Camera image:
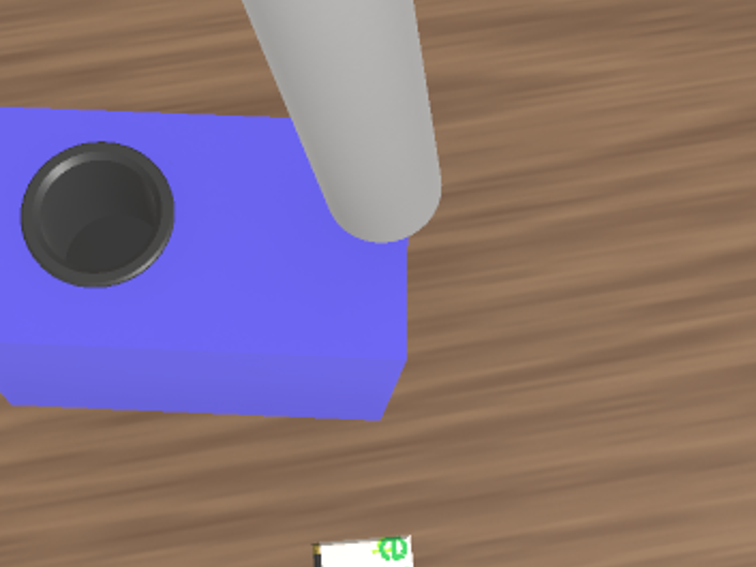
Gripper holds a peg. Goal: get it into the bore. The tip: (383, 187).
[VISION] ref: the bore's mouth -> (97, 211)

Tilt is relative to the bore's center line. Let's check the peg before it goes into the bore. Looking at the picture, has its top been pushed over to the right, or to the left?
Left

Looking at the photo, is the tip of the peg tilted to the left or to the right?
To the right.

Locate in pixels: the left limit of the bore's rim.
(38, 215)

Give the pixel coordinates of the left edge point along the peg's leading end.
(325, 195)

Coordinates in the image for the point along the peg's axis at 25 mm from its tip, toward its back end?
(362, 116)

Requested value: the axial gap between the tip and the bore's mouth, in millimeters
8

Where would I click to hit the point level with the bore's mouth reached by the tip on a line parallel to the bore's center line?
(378, 207)

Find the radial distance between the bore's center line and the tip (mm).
40
